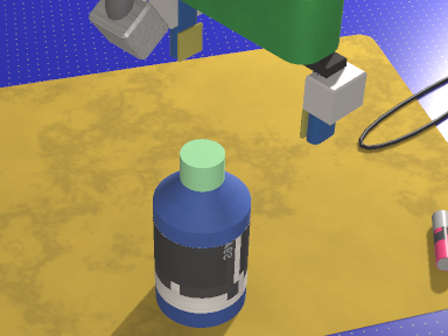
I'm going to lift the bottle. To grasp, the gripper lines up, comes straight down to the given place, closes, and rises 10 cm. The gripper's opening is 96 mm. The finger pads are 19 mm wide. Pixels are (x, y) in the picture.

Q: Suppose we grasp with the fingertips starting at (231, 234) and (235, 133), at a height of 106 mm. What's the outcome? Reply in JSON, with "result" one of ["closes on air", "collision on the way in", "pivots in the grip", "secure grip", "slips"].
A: {"result": "slips"}
